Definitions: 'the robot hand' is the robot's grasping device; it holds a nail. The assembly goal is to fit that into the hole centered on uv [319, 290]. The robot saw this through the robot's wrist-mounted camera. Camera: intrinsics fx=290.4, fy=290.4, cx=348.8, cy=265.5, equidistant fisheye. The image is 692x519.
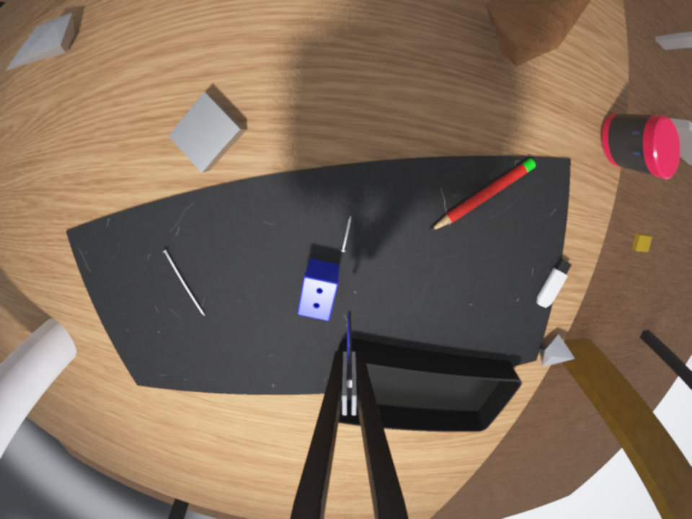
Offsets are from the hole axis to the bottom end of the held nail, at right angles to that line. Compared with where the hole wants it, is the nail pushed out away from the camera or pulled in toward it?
Pushed out
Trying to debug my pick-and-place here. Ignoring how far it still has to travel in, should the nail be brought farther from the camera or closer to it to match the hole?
Closer
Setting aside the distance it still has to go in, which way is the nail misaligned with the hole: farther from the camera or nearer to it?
Farther
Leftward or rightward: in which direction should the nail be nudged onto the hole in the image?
Leftward
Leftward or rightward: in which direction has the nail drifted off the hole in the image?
Rightward
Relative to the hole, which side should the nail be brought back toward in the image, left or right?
Left
